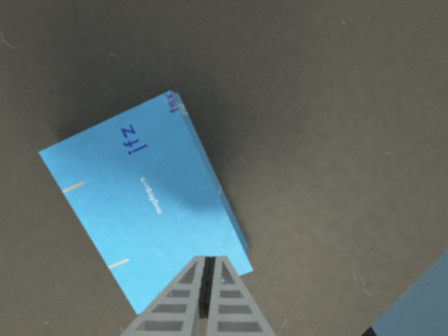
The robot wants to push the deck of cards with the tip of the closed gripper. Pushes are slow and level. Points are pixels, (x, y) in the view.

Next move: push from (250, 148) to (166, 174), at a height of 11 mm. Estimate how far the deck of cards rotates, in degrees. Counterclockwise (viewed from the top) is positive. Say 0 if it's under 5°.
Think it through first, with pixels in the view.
In the view, it goes mostly left.
The center of mass is at (157, 208).
The push's line passes above the center of mass.
Pushing left, above the center of mass, turns it counterclockwise.
Answer: 19
